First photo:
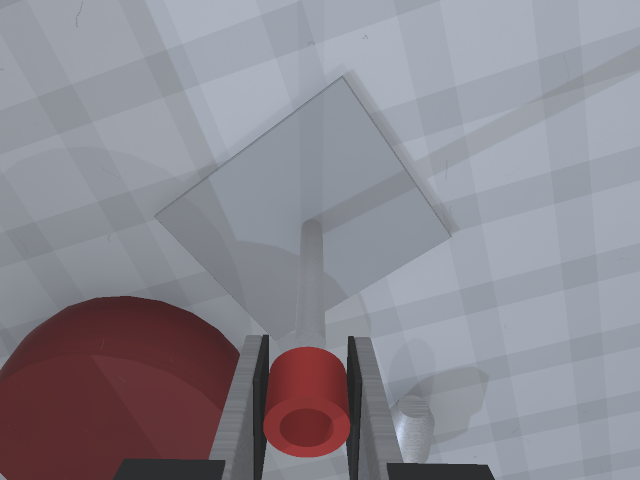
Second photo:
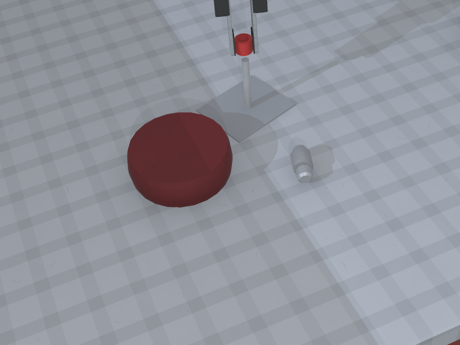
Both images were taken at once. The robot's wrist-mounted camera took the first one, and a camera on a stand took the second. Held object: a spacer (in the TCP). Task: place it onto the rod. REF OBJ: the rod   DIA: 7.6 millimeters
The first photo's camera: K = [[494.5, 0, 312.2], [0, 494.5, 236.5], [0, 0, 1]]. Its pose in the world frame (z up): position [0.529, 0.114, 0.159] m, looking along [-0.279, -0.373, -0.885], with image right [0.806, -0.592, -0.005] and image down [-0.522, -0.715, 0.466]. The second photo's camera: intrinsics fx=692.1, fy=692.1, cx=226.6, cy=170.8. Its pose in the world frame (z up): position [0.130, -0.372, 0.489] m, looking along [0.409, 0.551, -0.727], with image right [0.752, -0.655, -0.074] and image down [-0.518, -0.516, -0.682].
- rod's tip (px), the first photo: [310, 344]
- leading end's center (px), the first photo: [307, 375]
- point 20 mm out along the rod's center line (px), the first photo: [309, 407]
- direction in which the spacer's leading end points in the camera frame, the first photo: [0.00, -0.47, 0.88]
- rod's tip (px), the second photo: [245, 59]
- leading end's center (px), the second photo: [244, 50]
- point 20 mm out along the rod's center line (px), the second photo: [243, 43]
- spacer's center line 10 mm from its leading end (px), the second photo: [243, 42]
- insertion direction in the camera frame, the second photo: [0.07, 0.68, 0.73]
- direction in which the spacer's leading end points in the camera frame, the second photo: [0.07, 0.68, 0.73]
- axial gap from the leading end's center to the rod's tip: 10.8 mm
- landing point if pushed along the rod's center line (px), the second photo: [244, 59]
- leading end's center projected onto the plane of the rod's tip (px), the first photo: [308, 344]
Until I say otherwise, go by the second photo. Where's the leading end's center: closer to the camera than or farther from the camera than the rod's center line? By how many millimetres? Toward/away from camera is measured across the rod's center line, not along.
farther, 0.1 mm
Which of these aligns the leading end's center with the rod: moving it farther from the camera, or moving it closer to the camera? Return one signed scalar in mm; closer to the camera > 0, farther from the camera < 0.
0.1
